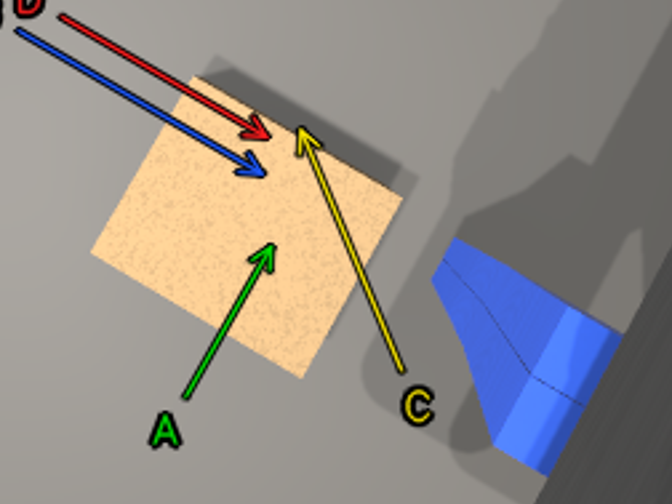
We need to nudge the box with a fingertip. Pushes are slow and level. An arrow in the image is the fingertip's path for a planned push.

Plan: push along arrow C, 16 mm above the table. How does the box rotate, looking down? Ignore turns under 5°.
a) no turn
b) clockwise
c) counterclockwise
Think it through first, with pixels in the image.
The push goes from (401, 370) to (301, 130).
In the image, it goes mostly up.
The center of mass is at (246, 215).
The push's line passes right of the center of mass.
Pushing up, right of the center of mass, turns it counterclockwise.
Answer: c
